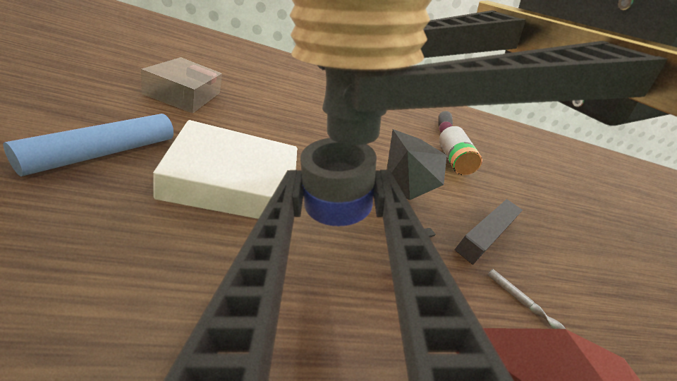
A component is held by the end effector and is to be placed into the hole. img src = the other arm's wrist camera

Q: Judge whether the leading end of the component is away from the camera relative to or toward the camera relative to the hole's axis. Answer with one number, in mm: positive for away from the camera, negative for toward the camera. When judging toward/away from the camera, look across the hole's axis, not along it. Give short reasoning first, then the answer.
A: Leading end at (353, 134), hole at (338, 156)
Gap along the axis ≈ 8.1 mm
Pushed straight in, it lands at (352, 152)
Its miss has a component of 3.4 px away from the camera
Scale that way ≈ 1.39 px/mm
Offset = 3.4 / 1.39 = 2.4 mm
=> 2.4

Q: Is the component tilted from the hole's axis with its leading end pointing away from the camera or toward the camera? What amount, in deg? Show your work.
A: If it were straight, the component would be seen about 61° from end-on
It's seen about 67° from end-on
Its tail end leans 67 - 61 = 6° away from the camera, so its leading end points toward the camera
=> Toward, 6 deg

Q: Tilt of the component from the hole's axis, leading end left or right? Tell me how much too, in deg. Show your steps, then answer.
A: Leading end at (353, 134)
30 mm back along its center line: (357, 48)
If it were straight, that would be at (355, 50)
The difference has a component of 2.0 px right
At about 3.11 px/mm, that's 2.0 / 3.11 = 0.6 mm
Its tail end leans asin(0.6 / 30) = 1° that way, so its leading end points left
=> Left, 1 deg
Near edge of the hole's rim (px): (337, 171)
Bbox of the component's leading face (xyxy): [328, 125, 377, 145]
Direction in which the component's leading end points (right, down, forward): [-0.02, 0.84, 0.54]
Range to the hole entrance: 12.7 cm
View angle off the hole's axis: 57 deg
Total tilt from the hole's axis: 6 deg
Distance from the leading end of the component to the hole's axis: 5.9 mm
